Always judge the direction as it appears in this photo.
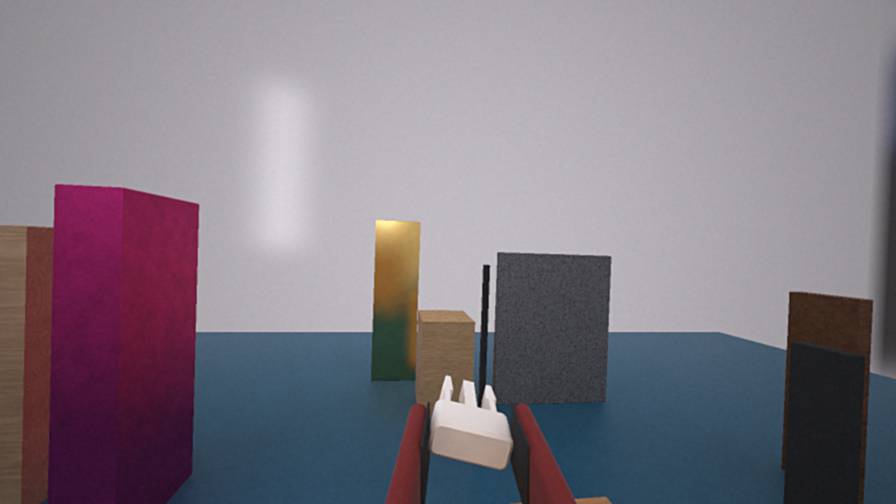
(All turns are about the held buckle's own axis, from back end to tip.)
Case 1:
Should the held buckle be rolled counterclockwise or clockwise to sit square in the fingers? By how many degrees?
counterclockwise, 14 degrees
